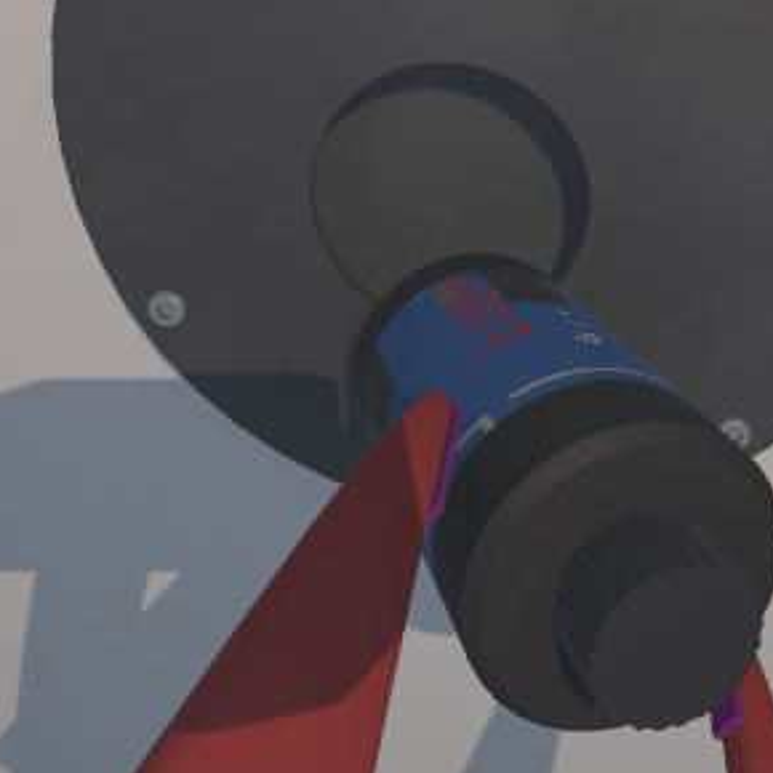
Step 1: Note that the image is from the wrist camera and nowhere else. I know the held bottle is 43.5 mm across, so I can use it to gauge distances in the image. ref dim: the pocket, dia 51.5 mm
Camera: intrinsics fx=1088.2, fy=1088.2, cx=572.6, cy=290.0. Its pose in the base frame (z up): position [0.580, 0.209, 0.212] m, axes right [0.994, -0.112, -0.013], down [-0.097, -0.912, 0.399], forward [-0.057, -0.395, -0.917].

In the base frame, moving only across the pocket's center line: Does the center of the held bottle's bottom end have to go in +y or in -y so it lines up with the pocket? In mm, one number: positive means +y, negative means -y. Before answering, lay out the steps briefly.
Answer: Move right ≈ -11.2 mm, along [0.92, -0.39, 0.00]
Move away from the camera ≈ -26.7 mm, along [-0.39, -0.92, 0.00]
y: -11.2 × -0.39 + -26.7 × -0.92 = 28.9 mm
Answer: 28.9

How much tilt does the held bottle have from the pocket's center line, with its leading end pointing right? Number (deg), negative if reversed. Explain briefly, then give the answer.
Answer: Leading end at (469, 361)
50 mm back along its center line: (558, 483)
If it were straight, that would be at (434, 519)
The difference has a component of 109.2 px right
At about 6.84 px/mm, that's 109.2 / 6.84 = 16.0 mm
Its tail end leans asin(16.0 / 50) = 19° that way, so its leading end points left
Answer: -19

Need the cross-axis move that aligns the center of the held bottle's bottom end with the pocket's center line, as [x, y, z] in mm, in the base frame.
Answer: [0.1, 29.0, 0.0]

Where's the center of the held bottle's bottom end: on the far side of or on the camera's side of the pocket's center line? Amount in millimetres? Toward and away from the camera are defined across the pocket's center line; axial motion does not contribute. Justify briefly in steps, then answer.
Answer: Leading end at (469, 361), pocket at (450, 202)
Gap along the axis ≈ 7.4 mm
Pushed straight in, it lands at (473, 344)
Its miss has a component of 130.0 px away from the camera
Scale that way ≈ 4.87 px/mm
Offset = 130.0 / 4.87 = 26.7 mm
Answer: far side, 26.7 mm

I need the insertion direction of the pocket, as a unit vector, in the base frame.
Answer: [0.00, 0.00, -1.00]

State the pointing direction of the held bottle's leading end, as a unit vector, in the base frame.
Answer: [-0.36, -0.04, -0.93]

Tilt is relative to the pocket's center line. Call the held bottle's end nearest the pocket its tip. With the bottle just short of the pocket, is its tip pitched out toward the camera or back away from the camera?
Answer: Back away from the camera

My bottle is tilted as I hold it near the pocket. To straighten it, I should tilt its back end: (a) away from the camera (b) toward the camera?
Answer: a
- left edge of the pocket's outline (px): (312, 163)
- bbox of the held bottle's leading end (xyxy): [363, 260, 567, 457]
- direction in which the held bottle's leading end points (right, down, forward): [-0.34, -0.30, 0.89]
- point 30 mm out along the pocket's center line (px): (427, 264)
